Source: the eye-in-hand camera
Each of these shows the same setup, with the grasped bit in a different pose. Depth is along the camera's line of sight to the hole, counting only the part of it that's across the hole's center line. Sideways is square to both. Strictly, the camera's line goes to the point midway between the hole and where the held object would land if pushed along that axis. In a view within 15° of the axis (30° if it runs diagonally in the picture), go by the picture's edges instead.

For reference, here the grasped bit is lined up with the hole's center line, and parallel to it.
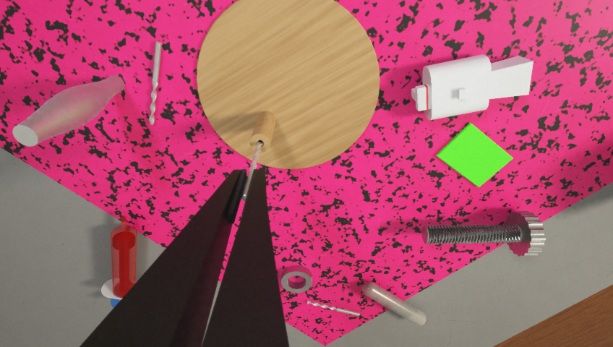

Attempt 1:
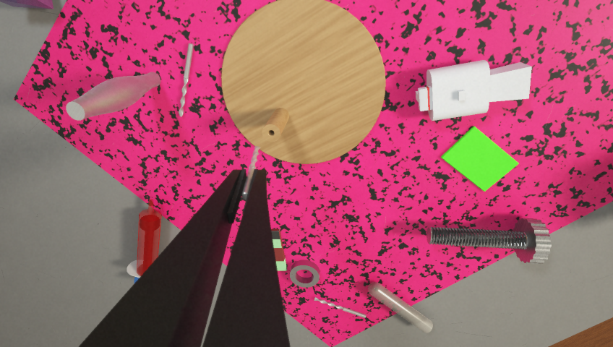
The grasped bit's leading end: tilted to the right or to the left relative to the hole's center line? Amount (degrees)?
left, 7 degrees
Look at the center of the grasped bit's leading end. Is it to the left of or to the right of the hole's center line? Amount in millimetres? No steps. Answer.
left, 3.1 mm
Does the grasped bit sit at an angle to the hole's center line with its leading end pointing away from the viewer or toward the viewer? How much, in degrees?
away, 4 degrees
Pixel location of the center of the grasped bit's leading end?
(257, 147)

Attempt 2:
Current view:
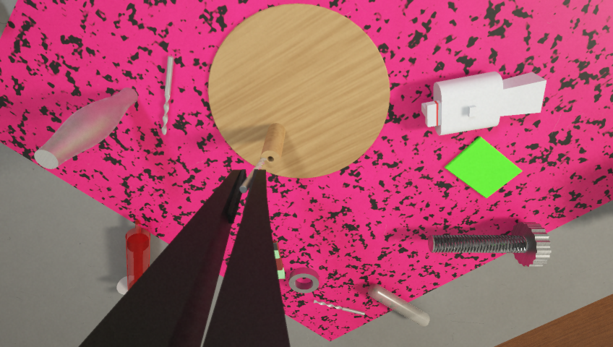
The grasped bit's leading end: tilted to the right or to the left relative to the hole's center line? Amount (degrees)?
right, 5 degrees
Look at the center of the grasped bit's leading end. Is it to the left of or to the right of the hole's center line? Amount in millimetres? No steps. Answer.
left, 4.1 mm
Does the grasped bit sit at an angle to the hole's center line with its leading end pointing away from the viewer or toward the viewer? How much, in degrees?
away, 16 degrees
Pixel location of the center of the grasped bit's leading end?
(264, 158)

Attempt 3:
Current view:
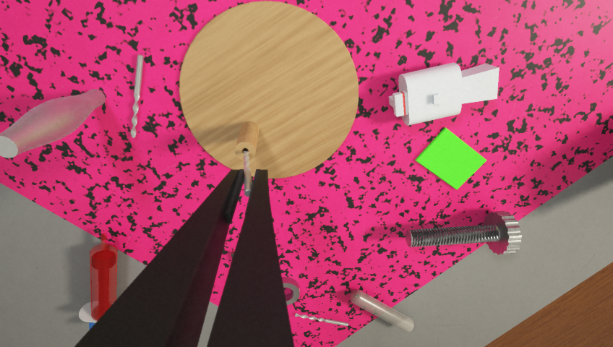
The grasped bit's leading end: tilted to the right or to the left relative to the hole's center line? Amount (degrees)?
left, 5 degrees
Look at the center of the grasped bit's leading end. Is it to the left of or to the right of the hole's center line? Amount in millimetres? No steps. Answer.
right, 1.0 mm
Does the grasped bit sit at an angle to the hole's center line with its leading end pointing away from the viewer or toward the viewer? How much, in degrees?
away, 6 degrees
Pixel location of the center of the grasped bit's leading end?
(246, 152)

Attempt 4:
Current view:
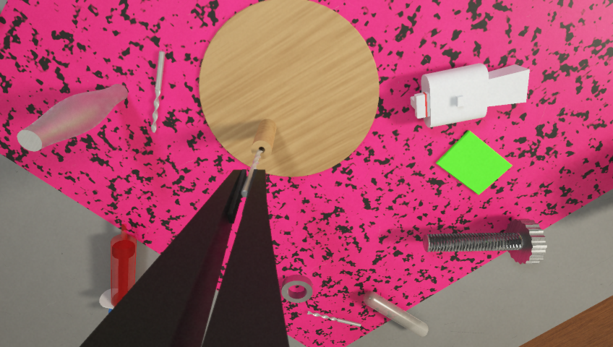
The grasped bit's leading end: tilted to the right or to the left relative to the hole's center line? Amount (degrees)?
right, 1 degree
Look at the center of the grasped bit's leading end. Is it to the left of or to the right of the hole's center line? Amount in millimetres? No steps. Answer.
left, 0.7 mm
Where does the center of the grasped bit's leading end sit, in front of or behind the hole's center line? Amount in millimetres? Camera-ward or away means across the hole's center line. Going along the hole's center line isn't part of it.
behind, 1.0 mm
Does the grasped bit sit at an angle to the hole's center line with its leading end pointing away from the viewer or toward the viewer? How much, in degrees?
away, 5 degrees
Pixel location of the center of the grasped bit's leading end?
(259, 151)

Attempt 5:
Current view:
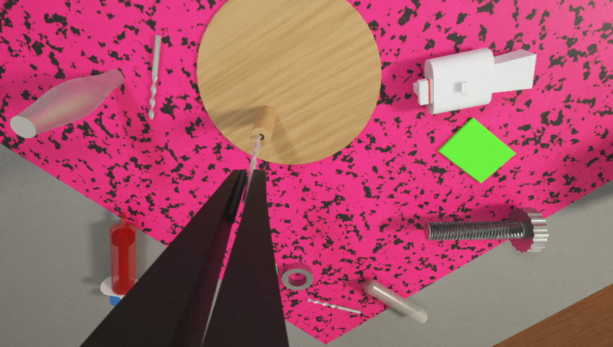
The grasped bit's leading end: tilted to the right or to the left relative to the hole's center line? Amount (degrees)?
left, 3 degrees
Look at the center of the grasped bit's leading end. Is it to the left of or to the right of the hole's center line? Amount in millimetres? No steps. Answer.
left, 1.1 mm
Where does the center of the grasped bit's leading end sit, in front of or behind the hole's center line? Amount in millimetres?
in front, 0.8 mm
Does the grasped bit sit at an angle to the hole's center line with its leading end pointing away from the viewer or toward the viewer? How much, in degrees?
toward, 7 degrees
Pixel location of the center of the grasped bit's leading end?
(259, 135)

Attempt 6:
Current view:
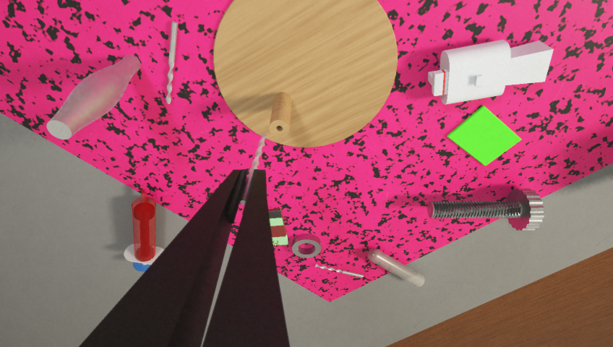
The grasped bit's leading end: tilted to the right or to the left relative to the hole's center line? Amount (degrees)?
right, 4 degrees
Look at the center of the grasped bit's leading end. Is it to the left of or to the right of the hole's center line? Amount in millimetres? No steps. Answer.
left, 8.8 mm
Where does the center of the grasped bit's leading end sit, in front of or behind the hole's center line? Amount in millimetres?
in front, 0.1 mm
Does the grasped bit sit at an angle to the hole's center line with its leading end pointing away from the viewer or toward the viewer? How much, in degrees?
toward, 1 degree
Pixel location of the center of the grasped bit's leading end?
(264, 135)

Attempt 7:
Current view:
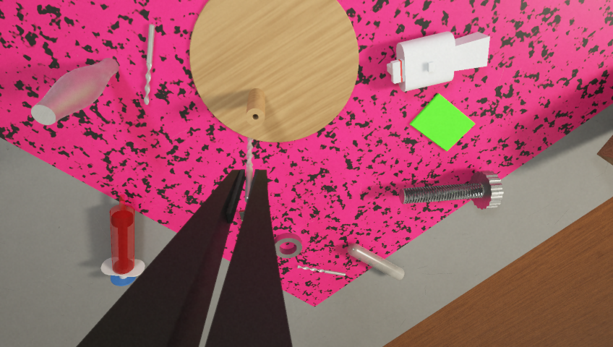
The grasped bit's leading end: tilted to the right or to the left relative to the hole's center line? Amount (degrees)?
left, 2 degrees
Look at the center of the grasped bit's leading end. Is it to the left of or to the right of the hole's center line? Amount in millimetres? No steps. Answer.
left, 2.2 mm
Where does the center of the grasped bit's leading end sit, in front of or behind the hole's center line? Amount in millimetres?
behind, 2.1 mm
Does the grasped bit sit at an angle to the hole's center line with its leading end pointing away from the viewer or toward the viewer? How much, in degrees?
toward, 2 degrees
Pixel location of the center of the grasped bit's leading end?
(250, 138)
